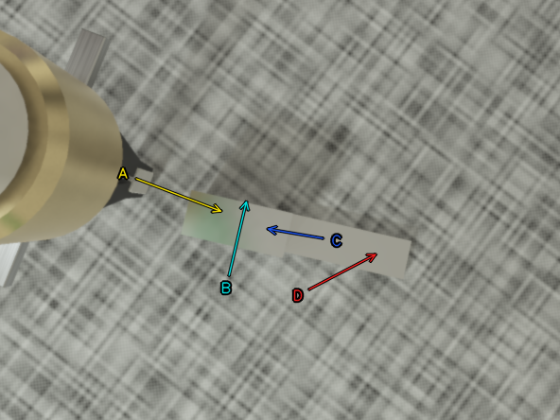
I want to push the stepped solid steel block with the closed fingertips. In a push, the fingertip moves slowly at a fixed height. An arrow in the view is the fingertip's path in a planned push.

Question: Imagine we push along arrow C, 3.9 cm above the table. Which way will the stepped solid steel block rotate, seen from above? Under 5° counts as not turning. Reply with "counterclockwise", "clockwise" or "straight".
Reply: straight
